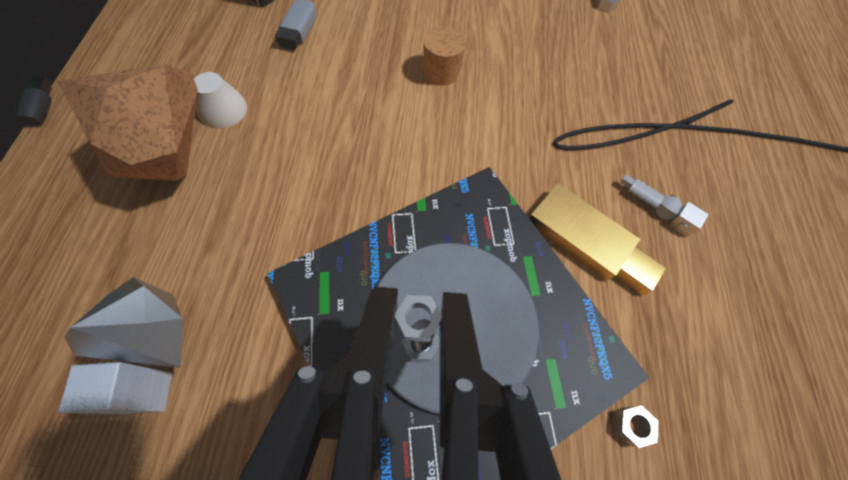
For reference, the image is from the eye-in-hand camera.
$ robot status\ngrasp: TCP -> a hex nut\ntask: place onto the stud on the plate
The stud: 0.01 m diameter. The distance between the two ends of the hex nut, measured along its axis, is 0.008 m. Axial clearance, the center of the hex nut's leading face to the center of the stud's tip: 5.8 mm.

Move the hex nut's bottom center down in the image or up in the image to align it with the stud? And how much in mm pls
down, 2.6 mm
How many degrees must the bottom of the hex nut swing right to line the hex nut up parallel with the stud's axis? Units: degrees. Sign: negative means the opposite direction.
-1
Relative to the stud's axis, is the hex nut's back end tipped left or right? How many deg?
left, 1°
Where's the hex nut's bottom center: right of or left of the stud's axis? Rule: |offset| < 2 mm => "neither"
left
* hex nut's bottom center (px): [418, 320]
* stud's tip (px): [423, 330]
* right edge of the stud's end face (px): [435, 330]
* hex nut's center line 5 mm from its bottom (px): [418, 317]
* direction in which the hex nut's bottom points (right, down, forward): [-0.03, 0.39, 0.92]
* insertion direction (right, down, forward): [-0.05, 0.41, 0.91]
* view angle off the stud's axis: 12°
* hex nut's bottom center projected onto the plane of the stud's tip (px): [417, 323]
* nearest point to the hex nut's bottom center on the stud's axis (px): [424, 327]
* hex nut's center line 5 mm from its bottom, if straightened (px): [418, 317]
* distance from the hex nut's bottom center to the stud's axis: 3.7 mm
